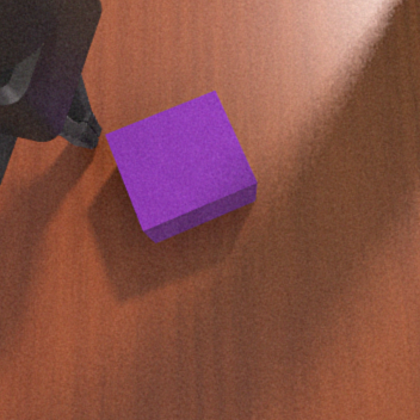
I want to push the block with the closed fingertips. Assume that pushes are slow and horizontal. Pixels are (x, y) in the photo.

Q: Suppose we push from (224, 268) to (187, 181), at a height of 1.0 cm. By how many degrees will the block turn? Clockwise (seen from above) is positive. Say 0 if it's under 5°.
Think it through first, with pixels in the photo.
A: In the photo, it goes mostly up.
The center of mass is at (184, 169). Projected to the push's height, it's at (186, 174).
The push's line passes through the center of mass.
Pushing up, through the center of mass, slides it with almost no turn.
Answer: 0
